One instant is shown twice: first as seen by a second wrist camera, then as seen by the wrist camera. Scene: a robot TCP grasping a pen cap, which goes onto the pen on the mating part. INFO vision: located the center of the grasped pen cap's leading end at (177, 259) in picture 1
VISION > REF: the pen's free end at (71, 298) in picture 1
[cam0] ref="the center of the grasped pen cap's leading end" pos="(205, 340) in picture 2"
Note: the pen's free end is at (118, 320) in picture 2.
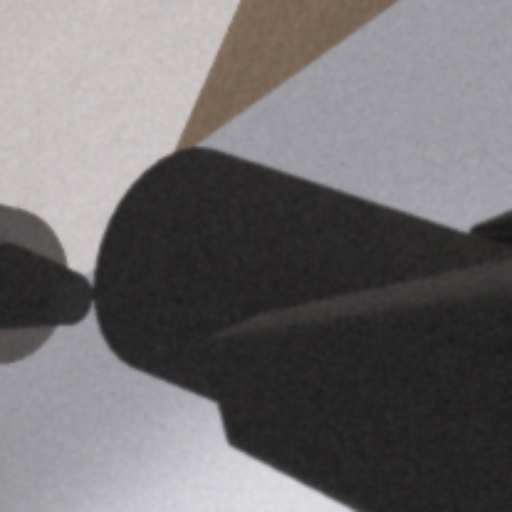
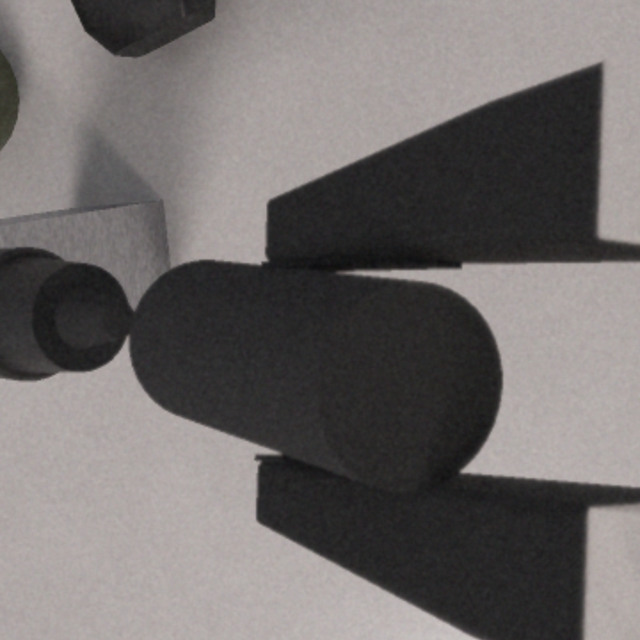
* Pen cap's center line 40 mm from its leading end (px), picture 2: (372, 378)
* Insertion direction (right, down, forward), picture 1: [-0.76, -0.12, 0.64]
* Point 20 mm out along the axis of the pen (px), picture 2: (213, 325)

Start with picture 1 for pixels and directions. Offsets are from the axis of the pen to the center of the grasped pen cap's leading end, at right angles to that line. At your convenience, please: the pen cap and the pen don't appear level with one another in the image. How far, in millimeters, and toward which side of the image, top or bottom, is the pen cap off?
Toward the top, 4.4 mm

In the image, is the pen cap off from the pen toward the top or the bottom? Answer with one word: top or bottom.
top

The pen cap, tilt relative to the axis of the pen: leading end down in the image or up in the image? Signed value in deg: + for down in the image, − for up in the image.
-9

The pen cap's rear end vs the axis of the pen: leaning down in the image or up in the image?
Down
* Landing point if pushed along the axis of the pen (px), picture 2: (148, 335)
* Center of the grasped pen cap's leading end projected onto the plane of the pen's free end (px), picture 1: (78, 244)
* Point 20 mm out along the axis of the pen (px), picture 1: (239, 329)

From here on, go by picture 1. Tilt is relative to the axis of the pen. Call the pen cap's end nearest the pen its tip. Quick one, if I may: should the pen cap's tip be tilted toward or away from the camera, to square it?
Away

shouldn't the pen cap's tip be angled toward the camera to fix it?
no
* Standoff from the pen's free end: 1.22 cm
